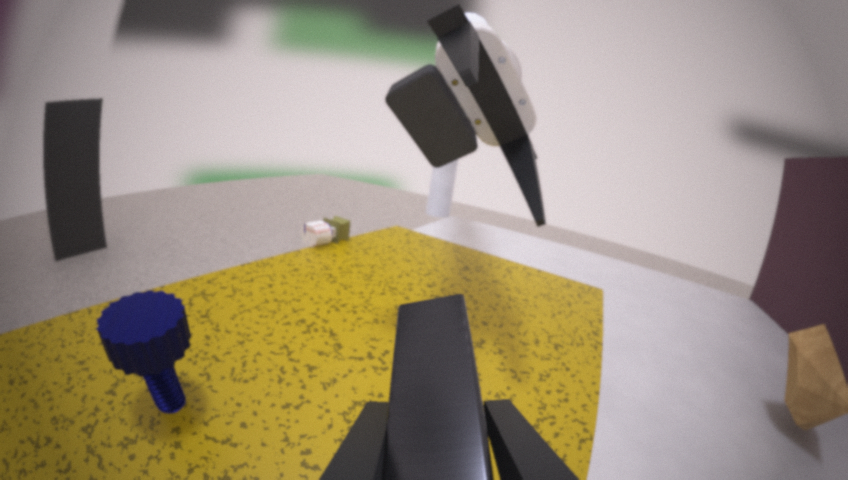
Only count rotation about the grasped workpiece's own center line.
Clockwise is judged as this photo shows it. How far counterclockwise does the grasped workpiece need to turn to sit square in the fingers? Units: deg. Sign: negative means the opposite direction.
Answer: -13
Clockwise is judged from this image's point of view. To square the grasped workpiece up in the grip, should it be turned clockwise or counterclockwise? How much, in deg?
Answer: clockwise, 13°
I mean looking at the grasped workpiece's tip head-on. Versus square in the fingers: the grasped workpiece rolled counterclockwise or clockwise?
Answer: clockwise
